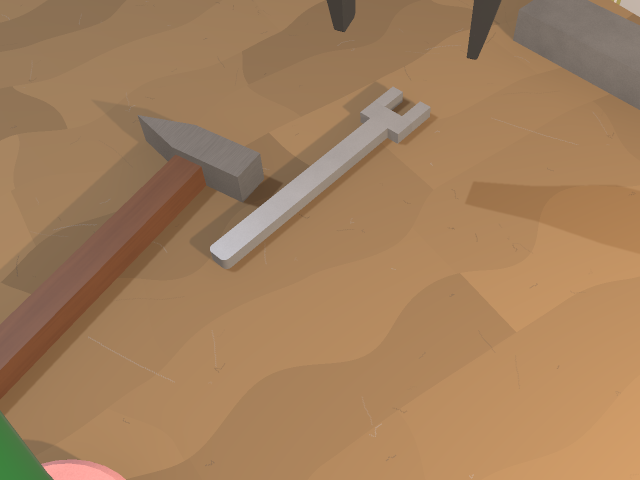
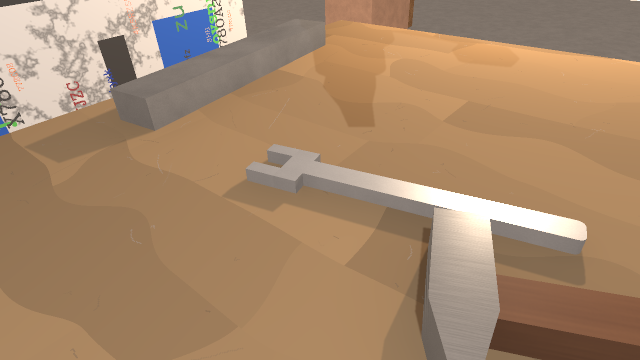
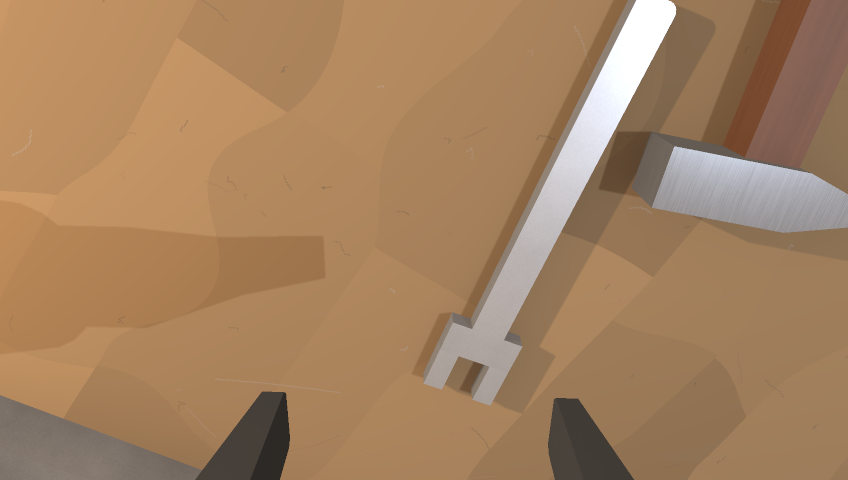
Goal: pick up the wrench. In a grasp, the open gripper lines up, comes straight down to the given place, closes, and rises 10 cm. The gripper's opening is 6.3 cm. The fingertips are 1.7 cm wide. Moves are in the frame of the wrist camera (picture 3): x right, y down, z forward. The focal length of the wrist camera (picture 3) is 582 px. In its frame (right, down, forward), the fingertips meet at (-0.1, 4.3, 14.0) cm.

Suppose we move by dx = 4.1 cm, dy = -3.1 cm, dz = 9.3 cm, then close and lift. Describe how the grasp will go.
The fingers miss it, and close on air.
